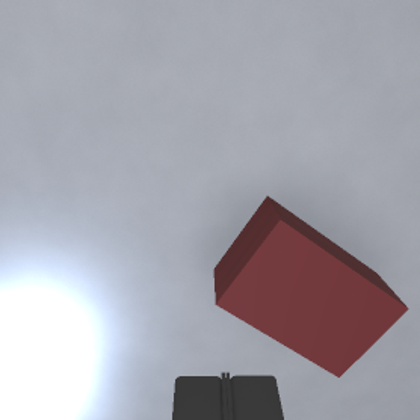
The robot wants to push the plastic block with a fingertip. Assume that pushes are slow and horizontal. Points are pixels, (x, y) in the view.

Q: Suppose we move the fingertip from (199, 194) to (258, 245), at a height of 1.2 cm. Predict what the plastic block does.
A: It slides along with almost no turn.
